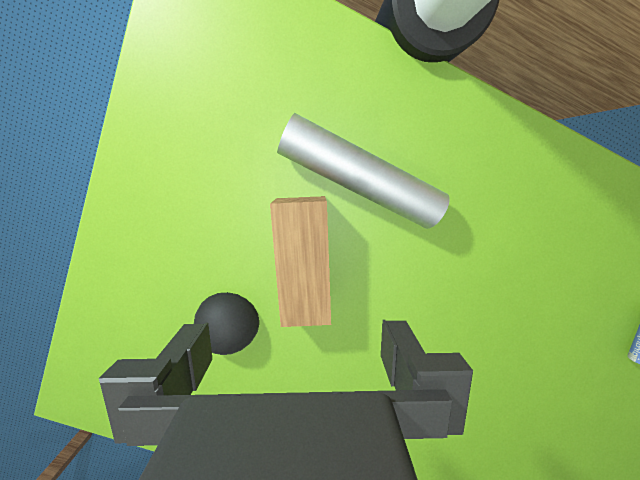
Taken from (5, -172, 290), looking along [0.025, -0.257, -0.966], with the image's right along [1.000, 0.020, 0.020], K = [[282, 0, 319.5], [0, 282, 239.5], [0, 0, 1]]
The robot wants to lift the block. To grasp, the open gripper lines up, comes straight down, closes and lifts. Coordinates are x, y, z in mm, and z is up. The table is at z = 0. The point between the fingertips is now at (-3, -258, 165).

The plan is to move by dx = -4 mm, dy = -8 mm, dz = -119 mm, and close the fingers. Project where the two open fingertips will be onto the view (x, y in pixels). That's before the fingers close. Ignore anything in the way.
(252, 270) and (346, 269)

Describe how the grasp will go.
The fingers miss it, and close on air.
